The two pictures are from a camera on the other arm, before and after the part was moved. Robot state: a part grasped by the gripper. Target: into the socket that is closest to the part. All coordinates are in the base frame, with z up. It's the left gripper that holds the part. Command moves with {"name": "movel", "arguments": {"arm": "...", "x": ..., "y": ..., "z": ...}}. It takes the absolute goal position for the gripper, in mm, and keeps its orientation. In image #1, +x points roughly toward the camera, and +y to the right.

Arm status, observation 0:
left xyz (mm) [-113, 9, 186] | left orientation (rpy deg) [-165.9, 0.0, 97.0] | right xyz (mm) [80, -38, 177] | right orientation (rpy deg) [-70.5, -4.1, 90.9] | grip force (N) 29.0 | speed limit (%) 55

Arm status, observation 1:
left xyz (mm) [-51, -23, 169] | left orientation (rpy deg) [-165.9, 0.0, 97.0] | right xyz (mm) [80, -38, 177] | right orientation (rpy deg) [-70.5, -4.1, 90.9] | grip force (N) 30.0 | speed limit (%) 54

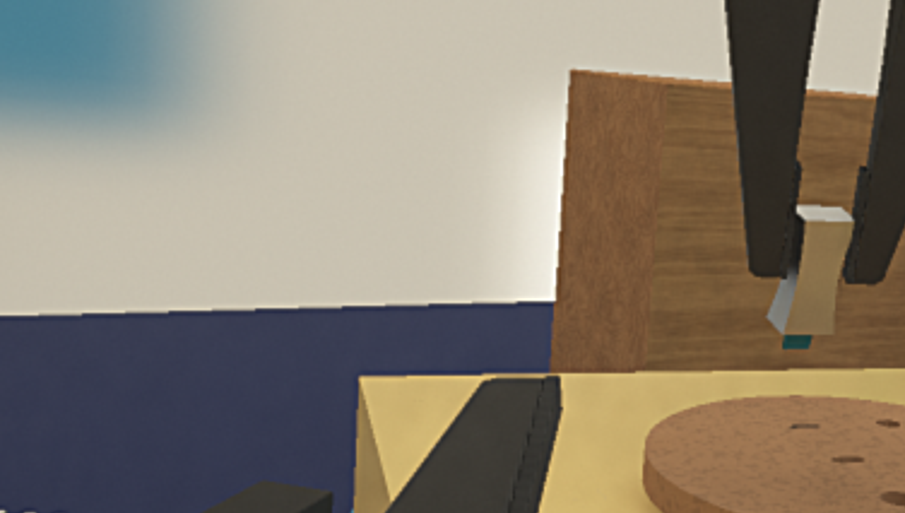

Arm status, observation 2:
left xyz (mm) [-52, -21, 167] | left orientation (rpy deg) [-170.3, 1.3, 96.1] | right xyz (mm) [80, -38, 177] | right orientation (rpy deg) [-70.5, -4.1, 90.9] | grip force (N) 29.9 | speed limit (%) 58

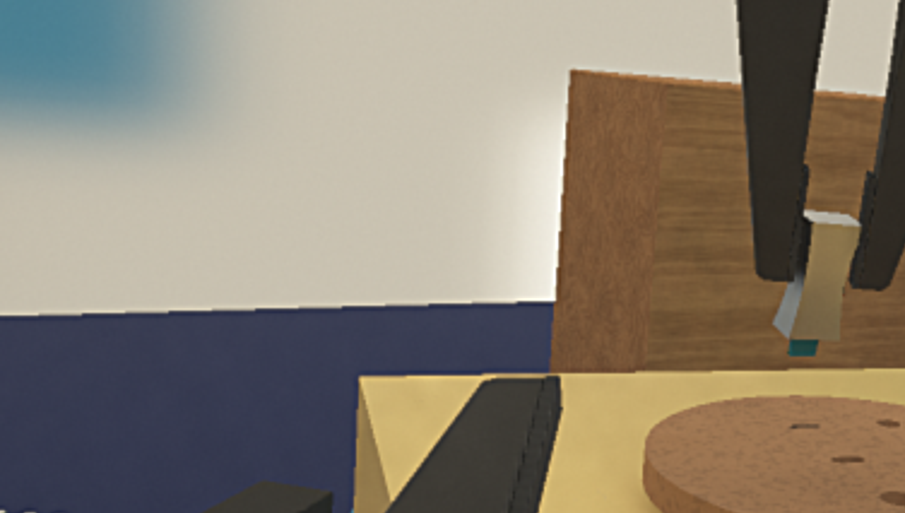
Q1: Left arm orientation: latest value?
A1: [-170.3, 1.3, 96.1]
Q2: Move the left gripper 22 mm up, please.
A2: {"name": "movel", "arguments": {"arm": "left", "x": -52, "y": -21, "z": 189}}
